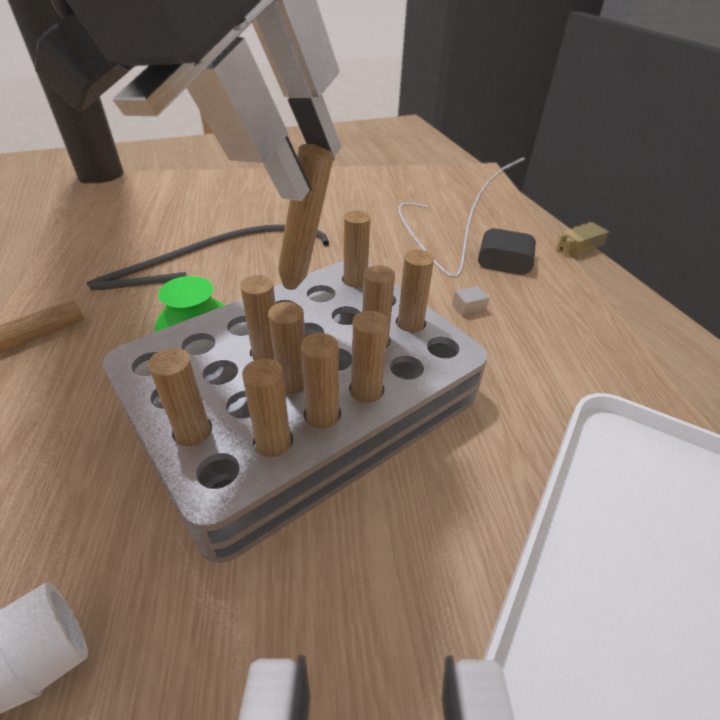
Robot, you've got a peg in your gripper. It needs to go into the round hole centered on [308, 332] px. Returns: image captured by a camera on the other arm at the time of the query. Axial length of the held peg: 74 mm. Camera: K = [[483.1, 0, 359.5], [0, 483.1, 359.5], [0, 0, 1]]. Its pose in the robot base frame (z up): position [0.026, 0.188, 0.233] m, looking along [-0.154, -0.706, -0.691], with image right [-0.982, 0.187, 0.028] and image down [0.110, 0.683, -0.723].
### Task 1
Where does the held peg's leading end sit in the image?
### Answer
(290, 285)
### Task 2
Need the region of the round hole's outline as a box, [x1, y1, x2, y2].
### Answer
[292, 322, 324, 343]
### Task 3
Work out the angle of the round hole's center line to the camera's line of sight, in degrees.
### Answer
50
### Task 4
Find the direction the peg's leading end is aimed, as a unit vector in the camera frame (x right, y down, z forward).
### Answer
[-0.26, 0.69, 0.68]
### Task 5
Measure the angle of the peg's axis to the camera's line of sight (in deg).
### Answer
53
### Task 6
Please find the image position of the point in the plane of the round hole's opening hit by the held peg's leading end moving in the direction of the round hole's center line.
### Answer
(293, 324)
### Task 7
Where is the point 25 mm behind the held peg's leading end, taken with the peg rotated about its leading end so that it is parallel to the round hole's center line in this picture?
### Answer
(286, 244)
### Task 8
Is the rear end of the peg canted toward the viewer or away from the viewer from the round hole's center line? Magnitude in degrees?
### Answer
3 degrees toward
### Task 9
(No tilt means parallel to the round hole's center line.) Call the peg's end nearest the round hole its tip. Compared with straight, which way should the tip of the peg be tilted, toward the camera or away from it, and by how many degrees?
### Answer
Toward the camera, 3°
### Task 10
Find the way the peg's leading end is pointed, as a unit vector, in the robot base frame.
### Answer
[0.22, -0.06, -0.97]
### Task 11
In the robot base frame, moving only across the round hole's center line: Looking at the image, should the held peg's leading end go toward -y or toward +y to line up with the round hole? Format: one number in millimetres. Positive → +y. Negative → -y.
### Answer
+9.1
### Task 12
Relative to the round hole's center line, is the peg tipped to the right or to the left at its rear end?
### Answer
Right
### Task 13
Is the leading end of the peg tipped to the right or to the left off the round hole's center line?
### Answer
Left
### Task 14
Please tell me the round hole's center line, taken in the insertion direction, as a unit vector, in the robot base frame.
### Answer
[0.00, 0.00, -1.00]
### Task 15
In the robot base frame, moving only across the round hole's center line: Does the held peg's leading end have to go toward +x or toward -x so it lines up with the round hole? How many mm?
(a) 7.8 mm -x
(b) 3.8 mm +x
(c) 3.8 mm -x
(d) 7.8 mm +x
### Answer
a
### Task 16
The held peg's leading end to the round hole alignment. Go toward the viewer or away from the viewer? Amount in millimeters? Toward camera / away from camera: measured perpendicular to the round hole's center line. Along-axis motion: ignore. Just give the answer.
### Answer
8.7 mm toward
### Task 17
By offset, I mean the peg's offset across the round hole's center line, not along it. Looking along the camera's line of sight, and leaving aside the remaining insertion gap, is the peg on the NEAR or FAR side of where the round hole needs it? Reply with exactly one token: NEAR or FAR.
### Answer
FAR
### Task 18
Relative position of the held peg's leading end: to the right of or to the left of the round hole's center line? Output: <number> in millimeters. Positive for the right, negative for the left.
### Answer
-8.3
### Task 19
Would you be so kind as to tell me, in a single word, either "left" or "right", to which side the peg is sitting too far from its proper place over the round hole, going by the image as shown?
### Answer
left
